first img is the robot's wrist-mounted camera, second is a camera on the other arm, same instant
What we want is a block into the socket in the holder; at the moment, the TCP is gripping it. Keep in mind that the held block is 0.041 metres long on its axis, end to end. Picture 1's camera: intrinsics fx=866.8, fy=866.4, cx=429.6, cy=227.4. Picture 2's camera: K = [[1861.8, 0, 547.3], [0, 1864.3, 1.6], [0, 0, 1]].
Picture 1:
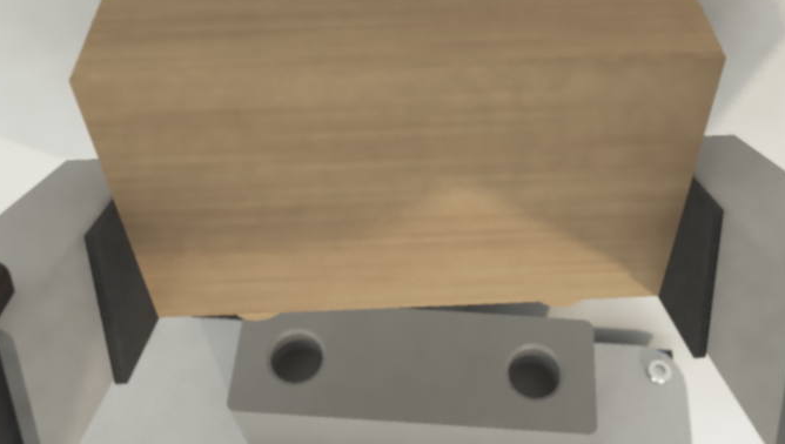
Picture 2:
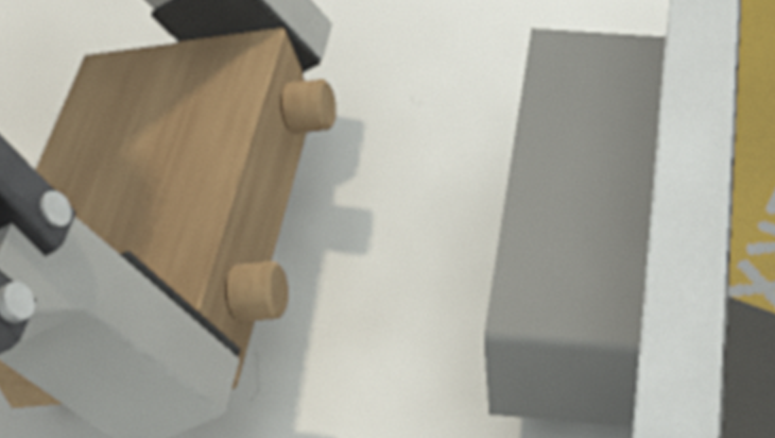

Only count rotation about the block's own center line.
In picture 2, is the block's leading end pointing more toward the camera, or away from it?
toward
